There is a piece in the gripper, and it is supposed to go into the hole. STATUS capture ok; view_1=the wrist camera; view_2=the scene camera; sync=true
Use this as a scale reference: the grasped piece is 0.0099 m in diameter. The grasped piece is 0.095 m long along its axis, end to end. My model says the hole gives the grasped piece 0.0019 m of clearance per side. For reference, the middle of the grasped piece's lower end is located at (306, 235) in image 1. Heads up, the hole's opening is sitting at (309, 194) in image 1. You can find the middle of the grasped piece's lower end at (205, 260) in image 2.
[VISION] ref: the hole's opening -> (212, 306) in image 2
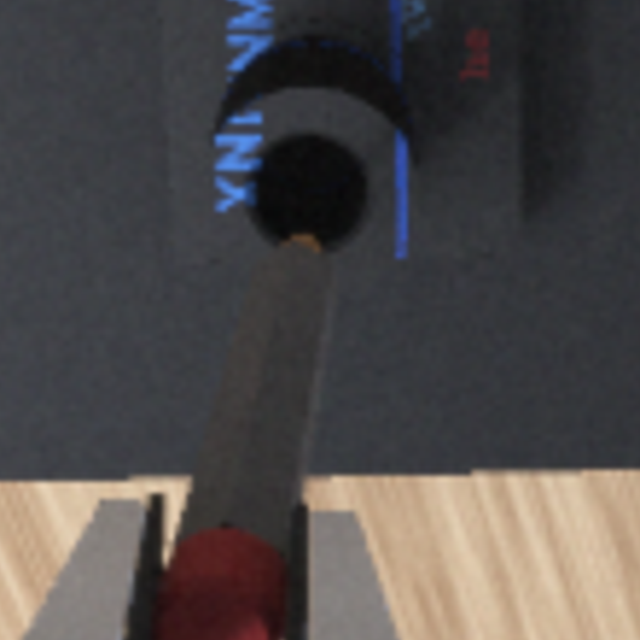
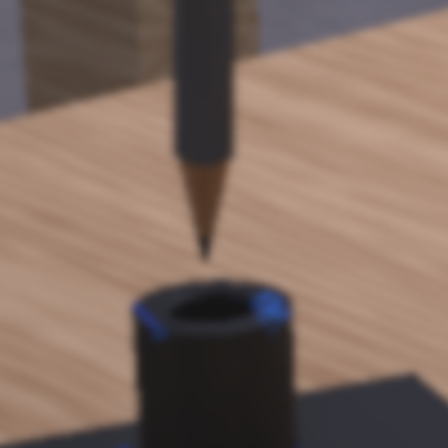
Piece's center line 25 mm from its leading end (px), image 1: (289, 308)
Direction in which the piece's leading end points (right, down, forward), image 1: [0.07, -0.30, 0.95]
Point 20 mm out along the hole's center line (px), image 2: (205, 185)
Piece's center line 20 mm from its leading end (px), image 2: (204, 138)
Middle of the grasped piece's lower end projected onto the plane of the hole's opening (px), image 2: (207, 300)
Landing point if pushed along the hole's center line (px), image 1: (308, 217)
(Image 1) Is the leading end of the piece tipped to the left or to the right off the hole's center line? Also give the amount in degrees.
2° right
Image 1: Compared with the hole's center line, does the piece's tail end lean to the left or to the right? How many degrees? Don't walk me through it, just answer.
2° left
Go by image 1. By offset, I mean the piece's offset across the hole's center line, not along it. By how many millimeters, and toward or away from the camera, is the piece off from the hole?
2.9 mm away from the camera.
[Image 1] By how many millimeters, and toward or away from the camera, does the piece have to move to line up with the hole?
2.9 mm toward the camera.
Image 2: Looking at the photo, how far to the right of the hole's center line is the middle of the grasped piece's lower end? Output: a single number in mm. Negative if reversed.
-0.7
